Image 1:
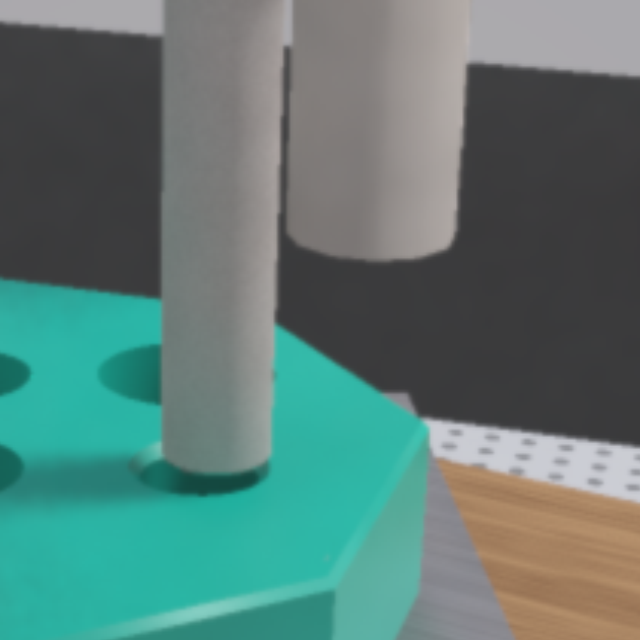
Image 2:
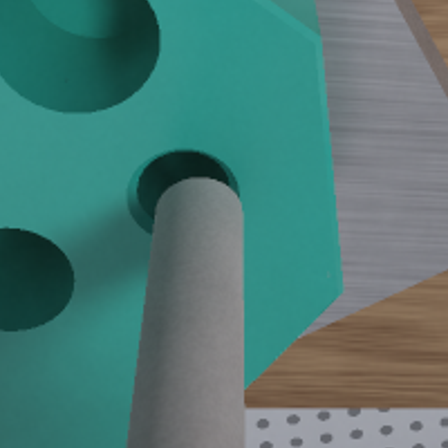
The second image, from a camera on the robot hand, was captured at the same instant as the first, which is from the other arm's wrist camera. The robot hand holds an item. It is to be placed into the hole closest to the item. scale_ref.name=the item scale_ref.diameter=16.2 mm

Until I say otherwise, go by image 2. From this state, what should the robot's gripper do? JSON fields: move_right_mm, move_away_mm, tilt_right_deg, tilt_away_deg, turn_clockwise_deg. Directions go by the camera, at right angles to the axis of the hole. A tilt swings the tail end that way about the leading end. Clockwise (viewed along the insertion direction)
{"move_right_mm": -3.2, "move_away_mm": -0.8, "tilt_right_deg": 0, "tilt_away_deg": 0, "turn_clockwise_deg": 0}
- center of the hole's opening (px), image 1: [199, 465]
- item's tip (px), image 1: [215, 455]
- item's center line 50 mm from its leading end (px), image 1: [221, 120]
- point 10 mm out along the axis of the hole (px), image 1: [200, 404]
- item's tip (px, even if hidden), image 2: [199, 211]
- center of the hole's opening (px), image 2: [183, 196]
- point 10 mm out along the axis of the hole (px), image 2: [179, 234]
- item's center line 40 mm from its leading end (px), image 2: [188, 406]
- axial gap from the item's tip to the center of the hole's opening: 2.8 mm
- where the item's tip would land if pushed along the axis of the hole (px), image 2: [199, 200]
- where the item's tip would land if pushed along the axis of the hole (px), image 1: [215, 472]
